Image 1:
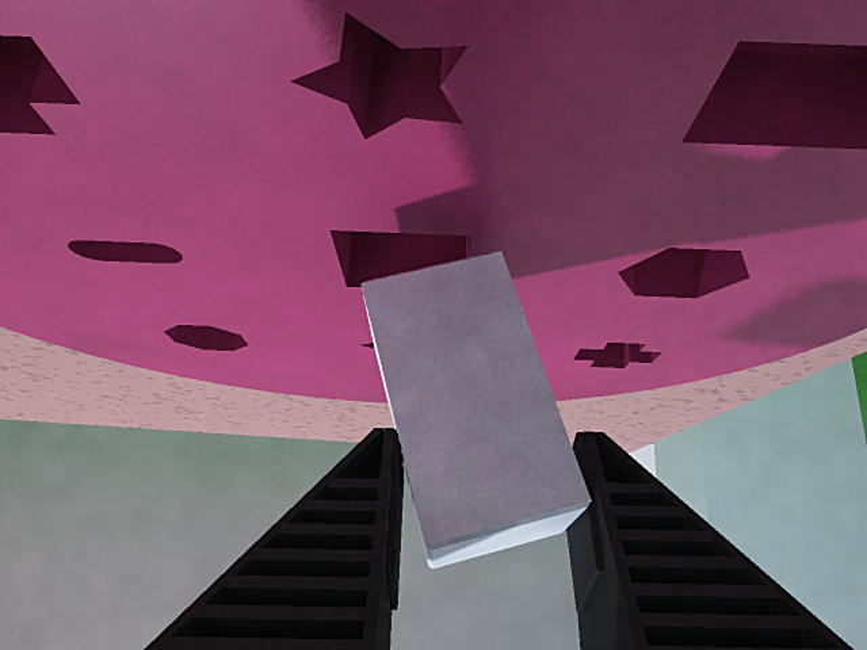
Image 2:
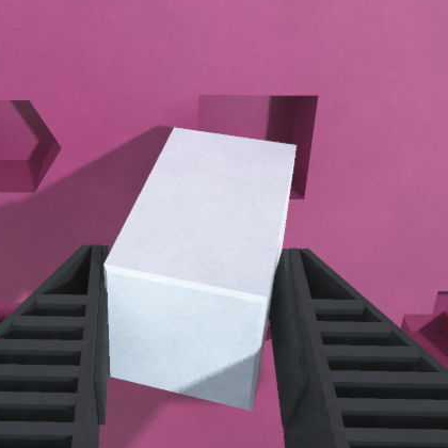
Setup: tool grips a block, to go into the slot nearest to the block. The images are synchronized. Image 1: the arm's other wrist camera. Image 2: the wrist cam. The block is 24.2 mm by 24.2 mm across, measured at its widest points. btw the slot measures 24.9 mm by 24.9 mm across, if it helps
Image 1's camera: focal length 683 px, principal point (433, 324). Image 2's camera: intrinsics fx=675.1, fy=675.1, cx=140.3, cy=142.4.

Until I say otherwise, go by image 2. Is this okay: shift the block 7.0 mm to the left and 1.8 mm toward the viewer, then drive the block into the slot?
Not yet. That move goes the wrong way. Tilt the block's back end 18° to the right, pivoting on its tip. Move the block 7.0 mm to the right and 1.8 mm toward the viewer. Then slide it straight in.
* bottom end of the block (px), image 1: (431, 298)
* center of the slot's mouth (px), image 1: (403, 263)
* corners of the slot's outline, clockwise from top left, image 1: (329, 230), (471, 235), (464, 291), (346, 286)
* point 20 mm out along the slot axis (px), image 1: (396, 362)
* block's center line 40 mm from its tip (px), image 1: (495, 514)
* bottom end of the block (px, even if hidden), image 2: (230, 185)
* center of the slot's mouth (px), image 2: (253, 149)
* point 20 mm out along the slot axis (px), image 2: (271, 195)
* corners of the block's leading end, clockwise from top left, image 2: (178, 129), (292, 145), (280, 238), (174, 219)
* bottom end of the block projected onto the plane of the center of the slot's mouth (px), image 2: (224, 165)
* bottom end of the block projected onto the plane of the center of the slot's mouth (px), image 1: (433, 255)
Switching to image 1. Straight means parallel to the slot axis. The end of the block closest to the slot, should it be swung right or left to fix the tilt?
It should be swung right.
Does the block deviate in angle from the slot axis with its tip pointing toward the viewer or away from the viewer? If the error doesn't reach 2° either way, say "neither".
away
